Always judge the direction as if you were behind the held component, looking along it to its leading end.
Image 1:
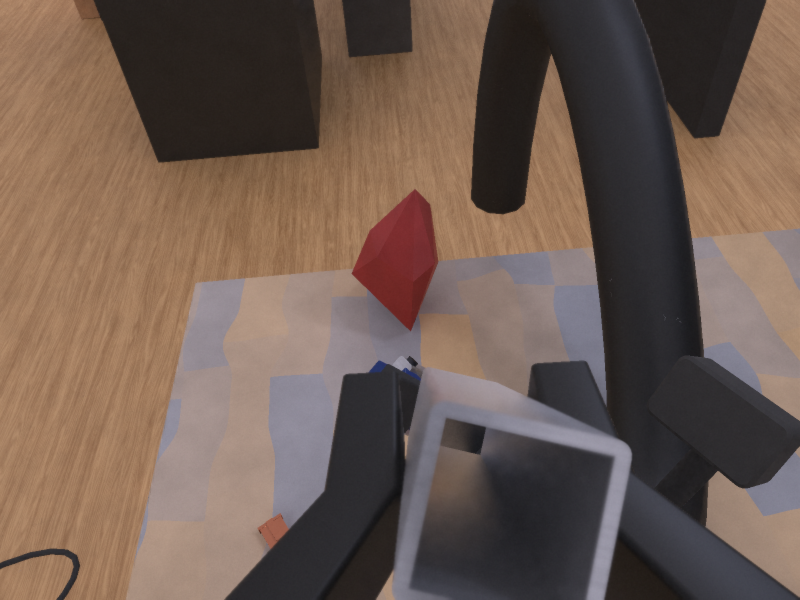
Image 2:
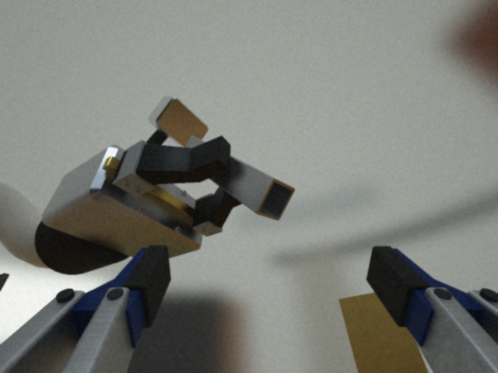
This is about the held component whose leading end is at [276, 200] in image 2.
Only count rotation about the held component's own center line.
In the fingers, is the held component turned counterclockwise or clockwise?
Clockwise
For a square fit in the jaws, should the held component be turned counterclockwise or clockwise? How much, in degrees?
Counterclockwise, 16 degrees
